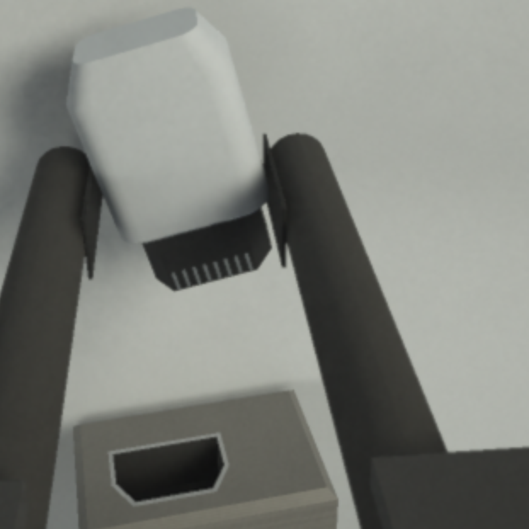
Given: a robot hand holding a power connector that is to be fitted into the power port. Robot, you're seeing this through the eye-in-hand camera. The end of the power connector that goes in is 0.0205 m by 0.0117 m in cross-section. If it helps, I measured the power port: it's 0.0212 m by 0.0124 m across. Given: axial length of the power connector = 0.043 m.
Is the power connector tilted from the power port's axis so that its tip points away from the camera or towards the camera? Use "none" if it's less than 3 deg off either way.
none

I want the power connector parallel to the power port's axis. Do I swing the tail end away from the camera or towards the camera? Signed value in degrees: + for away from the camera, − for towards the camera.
2

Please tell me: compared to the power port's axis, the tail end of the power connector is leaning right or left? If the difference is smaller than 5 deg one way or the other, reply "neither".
Left

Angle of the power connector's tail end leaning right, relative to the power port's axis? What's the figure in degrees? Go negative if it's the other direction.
-14

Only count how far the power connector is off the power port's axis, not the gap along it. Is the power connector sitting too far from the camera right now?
Yes

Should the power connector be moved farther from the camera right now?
No

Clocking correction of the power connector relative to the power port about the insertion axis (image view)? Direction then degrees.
CCW 8 deg

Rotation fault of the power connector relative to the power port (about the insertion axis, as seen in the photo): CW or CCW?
CW

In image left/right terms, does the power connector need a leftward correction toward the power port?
Yes
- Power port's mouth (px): (169, 469)
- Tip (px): (213, 260)
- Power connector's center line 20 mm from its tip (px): (179, 163)
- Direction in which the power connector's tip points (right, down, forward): [0.28, 0.84, 0.46]
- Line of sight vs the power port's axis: 42 deg
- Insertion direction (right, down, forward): [0.04, 0.89, 0.45]
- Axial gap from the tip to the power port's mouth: 46.8 mm
